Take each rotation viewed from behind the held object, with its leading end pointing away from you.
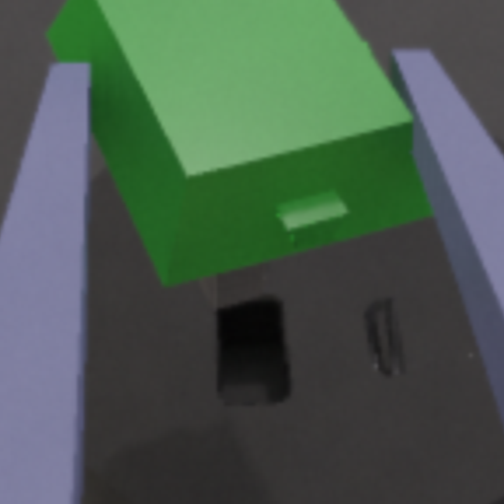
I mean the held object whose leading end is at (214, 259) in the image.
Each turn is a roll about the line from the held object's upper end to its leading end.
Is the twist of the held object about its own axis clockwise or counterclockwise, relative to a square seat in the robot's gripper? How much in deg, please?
Counterclockwise, 19°

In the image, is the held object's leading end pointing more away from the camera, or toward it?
Away
